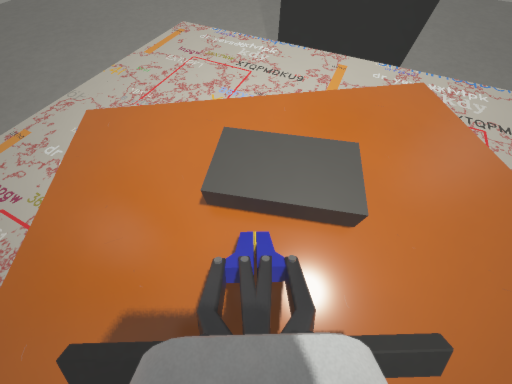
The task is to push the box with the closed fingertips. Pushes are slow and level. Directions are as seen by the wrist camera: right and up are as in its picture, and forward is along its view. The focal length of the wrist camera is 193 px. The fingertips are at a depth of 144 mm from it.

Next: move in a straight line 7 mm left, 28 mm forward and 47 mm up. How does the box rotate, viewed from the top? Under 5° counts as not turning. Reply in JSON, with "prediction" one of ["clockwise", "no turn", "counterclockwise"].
{"prediction": "clockwise"}
